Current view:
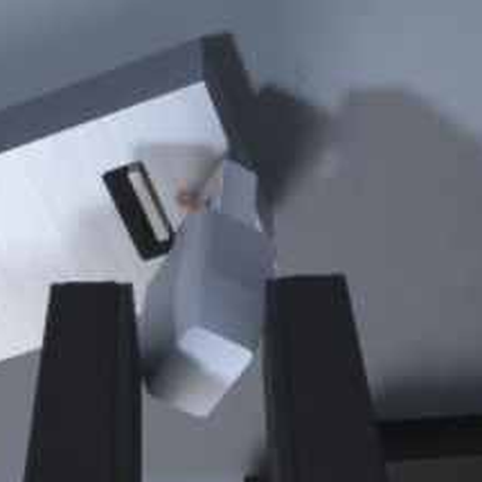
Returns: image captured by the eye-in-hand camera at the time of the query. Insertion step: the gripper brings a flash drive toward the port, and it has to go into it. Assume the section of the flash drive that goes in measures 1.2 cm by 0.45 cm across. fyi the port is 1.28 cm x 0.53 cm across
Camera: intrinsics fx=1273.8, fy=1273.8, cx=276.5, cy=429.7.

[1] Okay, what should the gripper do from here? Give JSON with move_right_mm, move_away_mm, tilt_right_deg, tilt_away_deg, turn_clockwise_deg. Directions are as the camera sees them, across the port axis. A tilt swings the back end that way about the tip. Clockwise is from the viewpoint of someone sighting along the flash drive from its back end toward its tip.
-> {"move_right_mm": -8.7, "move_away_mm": 2.8, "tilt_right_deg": 4, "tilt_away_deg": -7, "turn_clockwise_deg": -50}

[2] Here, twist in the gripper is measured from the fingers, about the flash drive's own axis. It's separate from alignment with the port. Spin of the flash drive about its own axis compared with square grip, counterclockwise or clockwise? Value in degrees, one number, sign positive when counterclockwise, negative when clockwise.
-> -30

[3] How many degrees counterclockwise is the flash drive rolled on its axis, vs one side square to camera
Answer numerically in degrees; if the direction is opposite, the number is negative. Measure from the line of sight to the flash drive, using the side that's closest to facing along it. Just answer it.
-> -24

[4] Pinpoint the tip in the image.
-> (216, 202)

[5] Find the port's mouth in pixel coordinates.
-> (141, 212)

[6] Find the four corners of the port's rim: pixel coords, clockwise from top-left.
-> (99, 173), (141, 159), (182, 249), (142, 262)

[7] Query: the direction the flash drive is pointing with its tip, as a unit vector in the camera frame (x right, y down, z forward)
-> [0.02, -0.70, 0.71]

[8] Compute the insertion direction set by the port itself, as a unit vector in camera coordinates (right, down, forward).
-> [-0.06, -0.61, 0.79]

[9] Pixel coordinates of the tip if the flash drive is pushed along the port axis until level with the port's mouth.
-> (215, 192)

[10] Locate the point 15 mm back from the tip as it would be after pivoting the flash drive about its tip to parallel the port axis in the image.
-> (219, 268)

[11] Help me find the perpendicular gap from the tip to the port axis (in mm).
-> 9
